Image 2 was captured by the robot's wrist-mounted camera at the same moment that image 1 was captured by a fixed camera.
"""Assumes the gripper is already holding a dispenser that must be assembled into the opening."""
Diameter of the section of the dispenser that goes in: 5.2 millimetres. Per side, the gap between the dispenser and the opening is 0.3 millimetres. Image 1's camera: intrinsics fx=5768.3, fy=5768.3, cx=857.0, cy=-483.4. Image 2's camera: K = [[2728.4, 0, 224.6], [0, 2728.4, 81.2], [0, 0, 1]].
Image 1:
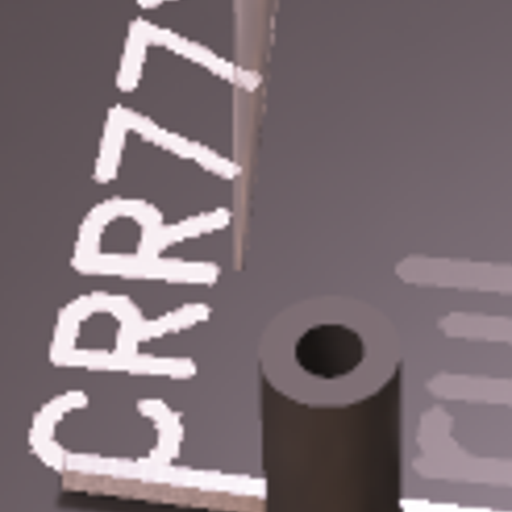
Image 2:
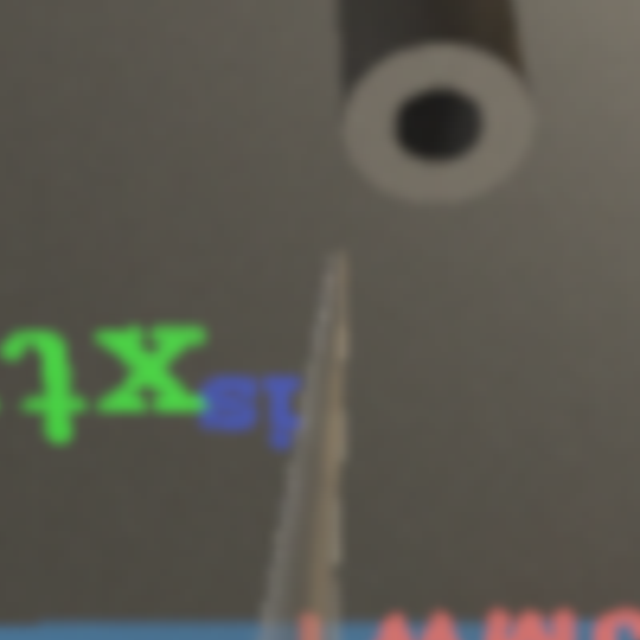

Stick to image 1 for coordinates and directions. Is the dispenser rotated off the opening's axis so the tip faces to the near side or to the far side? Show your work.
Tip at [238, 267]
20 mm back along its center line: [249, 96]
If it were straight, that would be at [231, 110]
The difference has a component of 14.5 px to the far side
At about 9.09 px/mm, that's 14.5 / 9.09 = 1.6 mm
Its back end leans asin(1.6 / 20) = 5° that way, so its tip points to the near side
Answer: Near side

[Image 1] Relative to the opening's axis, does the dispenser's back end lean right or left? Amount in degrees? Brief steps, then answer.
Tip at [238, 267]
20 mm back along its center line: [249, 96]
If it were straight, that would be at [231, 110]
The difference has a component of 18.4 px right
At about 12.17 px/mm, that's 18.4 / 12.17 = 1.5 mm
Its back end leans asin(1.5 / 20) = 4° that way, so its tip points left
Answer: Right, 4°

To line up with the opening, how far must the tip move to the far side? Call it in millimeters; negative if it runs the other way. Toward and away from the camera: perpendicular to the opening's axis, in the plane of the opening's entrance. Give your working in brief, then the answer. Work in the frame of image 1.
Image 1: tip at [238, 267], opening at [329, 350]
Image 2: tip at [339, 259], opening at [438, 125]
Let g be the gap along the axis, d the offset away from image 1's camera, and s the offset to the right in image 1
s ≈ -7.4 mm
In image 1 it looks 7.3 mm out along the axis: 0.63 g + 0.78 d + 0.01 s = 7.3
In image 2 it looks -7.3 mm across the axis (right is positive): -1.0 d - 0.06 s = -7.3
Solving: g = 2.1 mm, d = 7.7 mm
Answer: -7.7

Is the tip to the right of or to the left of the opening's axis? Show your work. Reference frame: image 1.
Tip at [238, 267], opening at [329, 350]
Gap along the axis ≈ 2.2 mm
Pushed straight in, it lands at [239, 284]
Its miss has a component of 88.0 px left
Scale that way ≈ 11.86 px/mm
Offset = 88.0 / 11.86 = 7.4 mm
Answer: Left
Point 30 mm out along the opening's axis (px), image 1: [323, 114]
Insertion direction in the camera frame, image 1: [-0.04, 0.73, 0.68]
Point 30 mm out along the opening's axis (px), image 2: [474, 435]
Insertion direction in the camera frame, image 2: [0.00, -0.54, 0.84]
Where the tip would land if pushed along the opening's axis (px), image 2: [337, 238]
